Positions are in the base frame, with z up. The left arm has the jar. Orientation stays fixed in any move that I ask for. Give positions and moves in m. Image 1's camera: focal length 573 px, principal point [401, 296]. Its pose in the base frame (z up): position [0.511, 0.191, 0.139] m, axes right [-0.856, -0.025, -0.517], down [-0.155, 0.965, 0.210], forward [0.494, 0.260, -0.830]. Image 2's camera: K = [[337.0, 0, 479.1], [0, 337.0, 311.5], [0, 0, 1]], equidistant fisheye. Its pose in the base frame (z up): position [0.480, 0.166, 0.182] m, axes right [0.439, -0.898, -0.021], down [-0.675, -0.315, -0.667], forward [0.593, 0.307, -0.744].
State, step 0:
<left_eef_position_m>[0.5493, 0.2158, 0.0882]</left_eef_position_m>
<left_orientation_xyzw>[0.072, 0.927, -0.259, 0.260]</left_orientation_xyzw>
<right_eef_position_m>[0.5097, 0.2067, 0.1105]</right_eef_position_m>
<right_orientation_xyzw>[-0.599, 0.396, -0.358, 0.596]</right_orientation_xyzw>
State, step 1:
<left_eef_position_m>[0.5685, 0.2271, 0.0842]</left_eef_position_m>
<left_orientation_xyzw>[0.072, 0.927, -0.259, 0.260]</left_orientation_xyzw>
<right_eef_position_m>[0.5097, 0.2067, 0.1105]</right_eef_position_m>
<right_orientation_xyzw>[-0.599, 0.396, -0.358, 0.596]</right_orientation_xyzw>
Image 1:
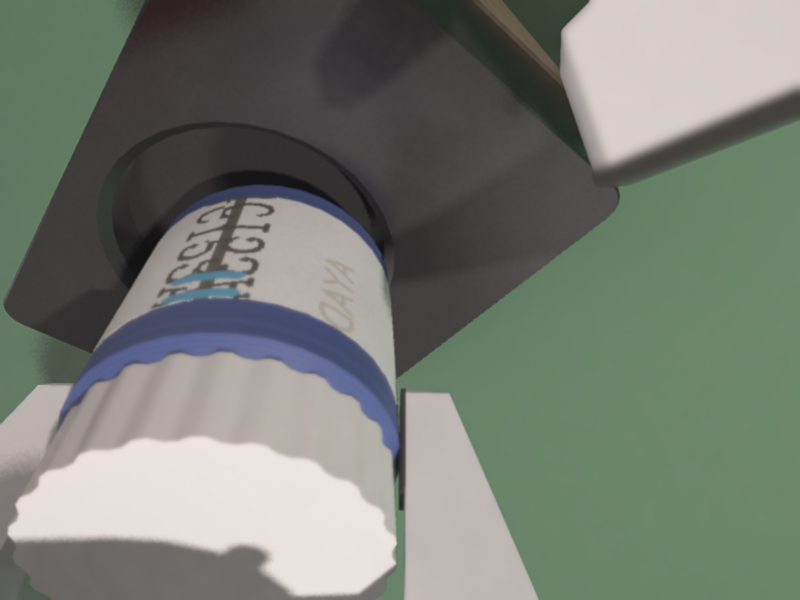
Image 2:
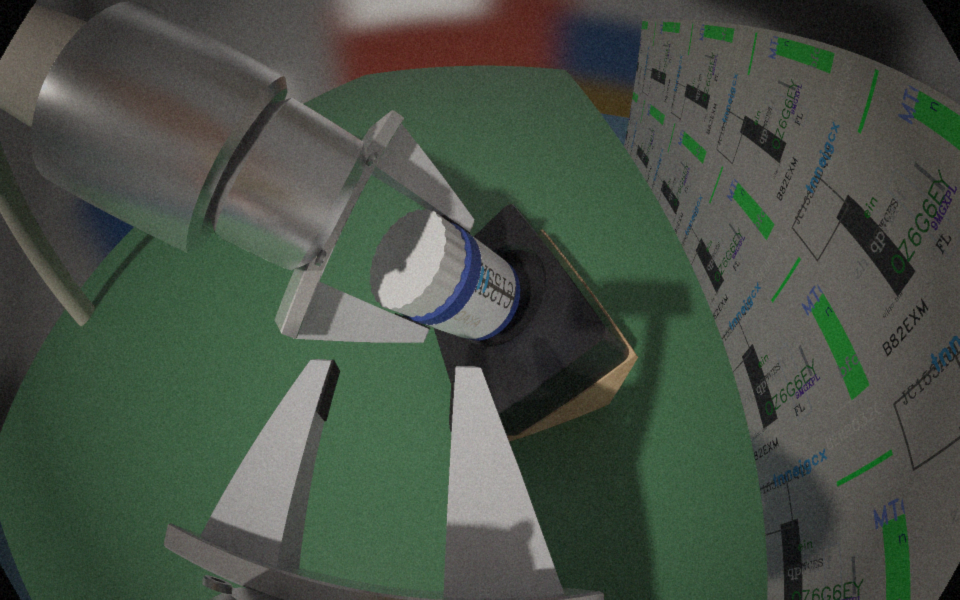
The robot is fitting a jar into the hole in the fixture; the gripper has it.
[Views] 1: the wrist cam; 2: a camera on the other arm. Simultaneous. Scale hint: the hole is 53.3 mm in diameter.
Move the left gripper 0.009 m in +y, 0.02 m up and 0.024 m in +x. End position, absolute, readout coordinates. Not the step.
[0.5925, 0.2361, 0.1042]
